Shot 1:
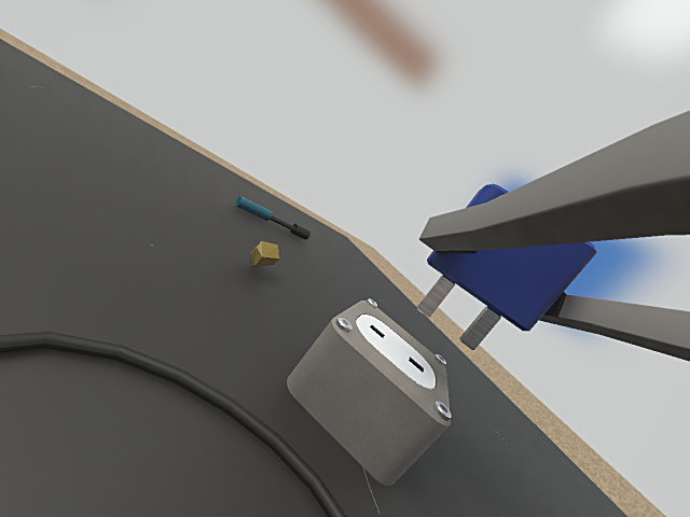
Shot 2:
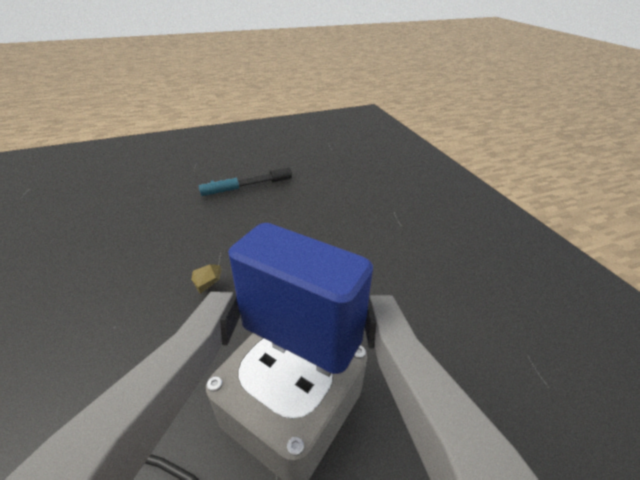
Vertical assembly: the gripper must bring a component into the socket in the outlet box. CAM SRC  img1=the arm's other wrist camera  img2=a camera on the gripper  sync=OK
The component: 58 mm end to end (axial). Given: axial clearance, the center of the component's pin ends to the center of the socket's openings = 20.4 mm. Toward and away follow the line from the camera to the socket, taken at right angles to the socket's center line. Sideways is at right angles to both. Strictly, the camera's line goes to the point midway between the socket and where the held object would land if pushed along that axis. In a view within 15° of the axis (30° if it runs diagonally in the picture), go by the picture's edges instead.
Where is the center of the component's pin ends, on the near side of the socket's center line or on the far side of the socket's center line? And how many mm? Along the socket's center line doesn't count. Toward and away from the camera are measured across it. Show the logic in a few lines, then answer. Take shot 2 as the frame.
Shot 2: tip at [302, 359], socket at [285, 372]
Shot 1: tip at [444, 328], socket at [396, 347]
Let g be the gap along the axis, d the offset away from shot 2's camera, and s the offset to the right in shot 2
s ≈ 7.7 mm
In shot 2 it looks 4.2 mm out along the axis: 0.49 g + 0.87 d - 0.04 s = 4.2
In shot 1 it looks 19.7 mm out along the axis: 0.95 g + 0.22 d + 0.22 s = 19.7
Solving: g = 20.4 mm, d = -6.3 mm
Answer: near side, 6.3 mm
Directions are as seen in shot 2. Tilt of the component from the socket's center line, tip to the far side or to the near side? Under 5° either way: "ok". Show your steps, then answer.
Tip at [302, 359]
50 mm back along its center line: [299, 272]
If it were straight, that would be at [299, 277]
The difference has a component of 4.9 px to the far side
At about 2.15 px/mm, that's 4.9 / 2.15 = 2.3 mm
Its tail end leans asin(2.3 / 50) = 3° that way, so its tip points to the near side
Answer: ok
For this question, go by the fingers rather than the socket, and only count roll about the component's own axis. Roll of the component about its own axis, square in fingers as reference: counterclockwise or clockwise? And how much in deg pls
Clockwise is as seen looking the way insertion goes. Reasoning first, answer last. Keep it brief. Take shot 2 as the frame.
Across its tip, its midline runs from [274, 345] to [331, 374]
Square in the fingers, that would run from [268, 358] to [335, 359]
So it's rolled about 29° clockwise
Answer: clockwise, 29°
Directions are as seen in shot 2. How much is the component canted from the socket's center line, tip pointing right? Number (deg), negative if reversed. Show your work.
Tip at [302, 359]
50 mm back along its center line: [299, 272]
If it were straight, that would be at [299, 277]
The difference has a component of 0.3 px right
At about 2.99 px/mm, that's 0.3 / 2.99 = 0.1 mm
Its tail end leans asin(0.1 / 50) = 0° that way
Answer: 0
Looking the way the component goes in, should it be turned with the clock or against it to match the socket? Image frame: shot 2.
With it
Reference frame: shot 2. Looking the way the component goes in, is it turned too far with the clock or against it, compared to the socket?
Against it
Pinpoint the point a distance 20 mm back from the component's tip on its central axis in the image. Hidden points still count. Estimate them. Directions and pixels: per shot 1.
[473, 291]
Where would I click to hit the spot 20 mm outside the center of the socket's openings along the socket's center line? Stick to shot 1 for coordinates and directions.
[424, 314]
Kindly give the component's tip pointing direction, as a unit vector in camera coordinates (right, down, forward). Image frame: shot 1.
[-0.57, 0.81, 0.15]
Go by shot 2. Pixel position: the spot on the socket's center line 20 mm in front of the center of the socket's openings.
[283, 348]
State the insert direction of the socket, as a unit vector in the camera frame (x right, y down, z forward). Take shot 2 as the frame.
[-0.02, 0.76, 0.65]
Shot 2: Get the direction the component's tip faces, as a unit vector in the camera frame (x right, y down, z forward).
[-0.01, 0.79, 0.61]
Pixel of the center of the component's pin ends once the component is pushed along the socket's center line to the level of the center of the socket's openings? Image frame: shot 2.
[302, 383]
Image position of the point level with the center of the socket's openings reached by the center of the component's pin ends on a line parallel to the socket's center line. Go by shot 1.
[414, 362]
